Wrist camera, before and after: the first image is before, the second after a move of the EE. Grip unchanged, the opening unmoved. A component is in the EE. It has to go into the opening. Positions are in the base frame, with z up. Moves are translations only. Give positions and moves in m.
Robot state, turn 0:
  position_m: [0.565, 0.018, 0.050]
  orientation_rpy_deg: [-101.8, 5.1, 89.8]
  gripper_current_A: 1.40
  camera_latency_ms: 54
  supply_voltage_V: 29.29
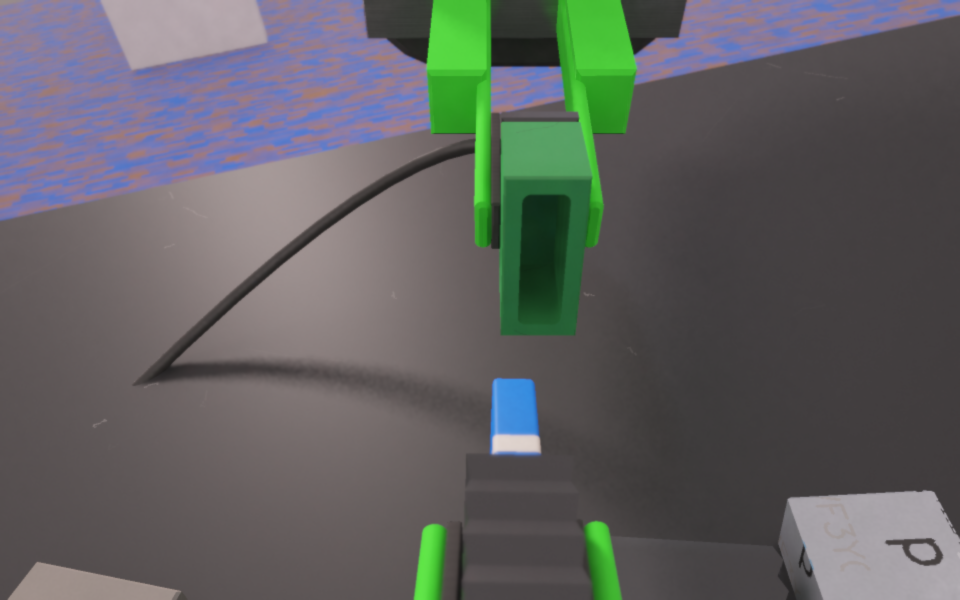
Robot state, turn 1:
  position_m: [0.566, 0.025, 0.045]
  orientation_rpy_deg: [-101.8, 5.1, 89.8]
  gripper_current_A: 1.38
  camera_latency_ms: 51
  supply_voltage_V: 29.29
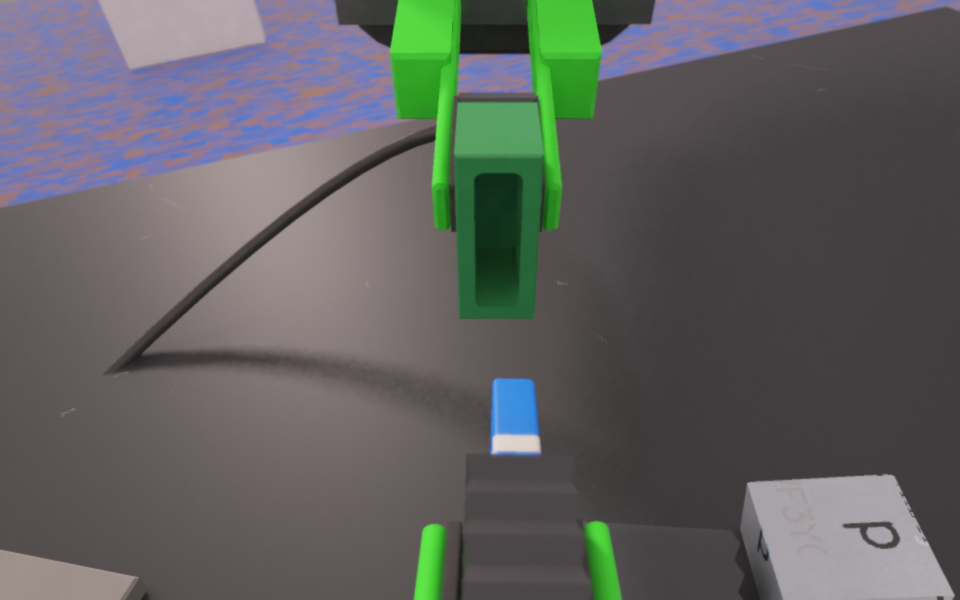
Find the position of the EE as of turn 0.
[0.565, 0.018, 0.050]

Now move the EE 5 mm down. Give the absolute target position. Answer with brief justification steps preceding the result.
Now at [0.566, 0.025, 0.045]
Move by [0.000, 0.000, -0.005]
x: 0.566 + 0.000 = 0.566
y: 0.025 + 0.000 = 0.025
z: 0.045 - 0.005 = 0.040
Final answer: [0.566, 0.025, 0.040]
